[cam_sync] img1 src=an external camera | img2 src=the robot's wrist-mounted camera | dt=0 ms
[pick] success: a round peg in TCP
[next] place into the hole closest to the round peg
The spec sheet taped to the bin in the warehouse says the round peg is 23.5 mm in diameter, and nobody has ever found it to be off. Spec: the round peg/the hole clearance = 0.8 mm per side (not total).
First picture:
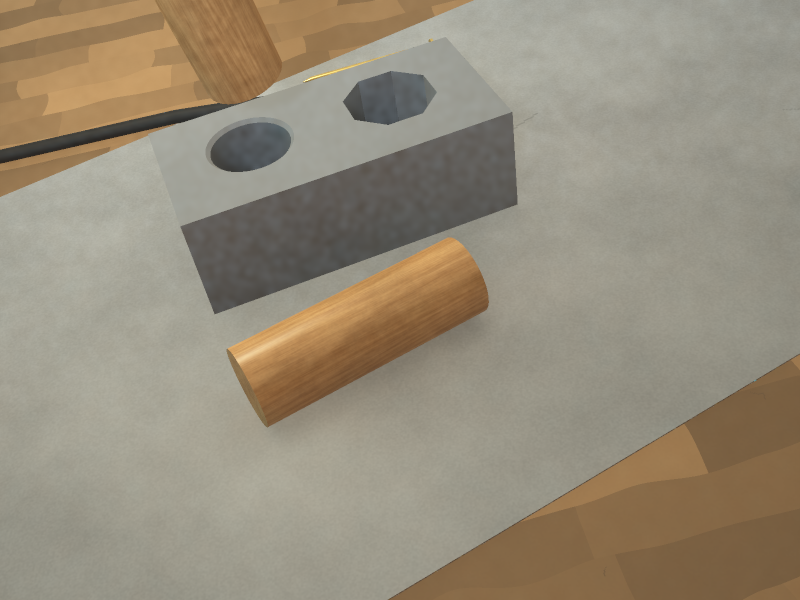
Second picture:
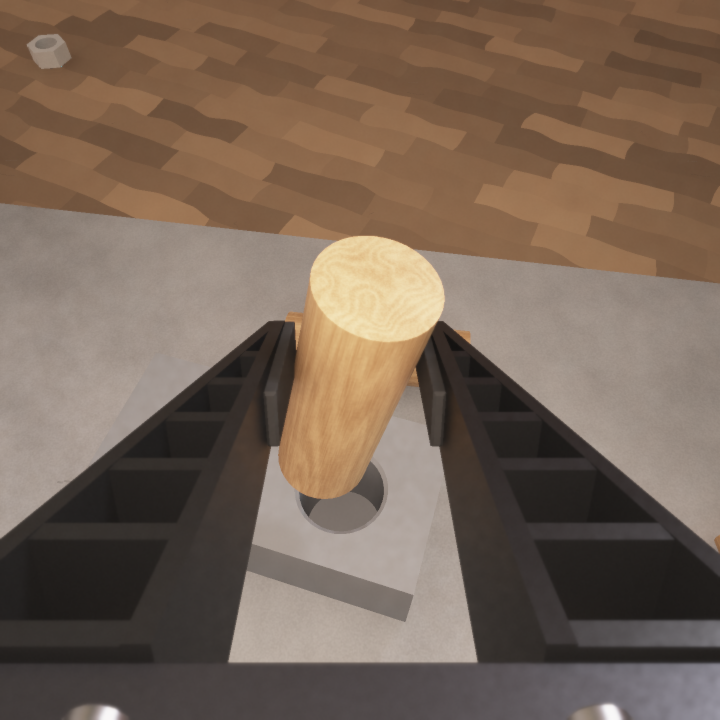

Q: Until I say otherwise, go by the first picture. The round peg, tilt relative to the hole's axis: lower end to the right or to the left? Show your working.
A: Lower end at (244, 75)
20 mm back along its center line: (214, 19)
If it were straight, that would be at (226, 12)
The difference has a component of 12.6 px to the left
At about 3.68 px/mm, that's 12.6 / 3.68 = 3.4 mm
Its upper end leans asin(3.4 / 20) = 10° that way, so its lower end points to the right
Answer: right
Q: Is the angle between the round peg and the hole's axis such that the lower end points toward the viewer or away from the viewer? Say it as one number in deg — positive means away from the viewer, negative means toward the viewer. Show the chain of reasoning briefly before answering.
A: Lower end at (244, 75)
20 mm back along its center line: (214, 19)
If it were straight, that would be at (226, 12)
The difference has a component of 2.5 px toward the viewer
At about 1.73 px/mm, that's 2.5 / 1.73 = 1.4 mm
Its upper end leans asin(1.4 / 20) = 4° that way, so its lower end points away from the viewer
Answer: 4
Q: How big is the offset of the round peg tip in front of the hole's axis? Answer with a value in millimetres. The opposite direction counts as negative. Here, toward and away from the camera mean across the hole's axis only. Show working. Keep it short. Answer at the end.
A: The first picture: lower end at (244, 75), hole at (249, 143)
The second picture: lower end at (322, 456), hole at (341, 487)
Let g be the gap along the axis, d the offset away from the first picture's camera, and s the offset to the right in the first picture
s ≈ 4.0 mm
In the first picture it looks 18.9 mm out along the axis: 0.83 g + 0.56 d = 18.9
In the second picture it looks 8.5 mm out along the axis: 0.38 g - 0.82 d + 0.43 s = 8.5
Solving: g = 21.6 mm, d = 1.7 mm
Answer: -1.7
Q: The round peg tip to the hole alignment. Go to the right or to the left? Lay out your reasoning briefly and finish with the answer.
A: Lower end at (244, 75), hole at (249, 143)
Gap along the axis ≈ 21.7 mm
Pushed straight in, it lands at (261, 137)
Its miss has a component of 13.2 px to the right
Scale that way ≈ 3.31 px/mm
Offset = 13.2 / 3.31 = 4.0 mm
Answer: left
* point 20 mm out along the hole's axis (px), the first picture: (232, 87)
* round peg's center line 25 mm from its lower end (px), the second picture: (337, 410)
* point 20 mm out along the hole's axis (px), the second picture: (339, 459)
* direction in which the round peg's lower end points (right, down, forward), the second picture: [-0.19, 0.55, 0.81]
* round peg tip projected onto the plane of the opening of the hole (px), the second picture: (326, 488)
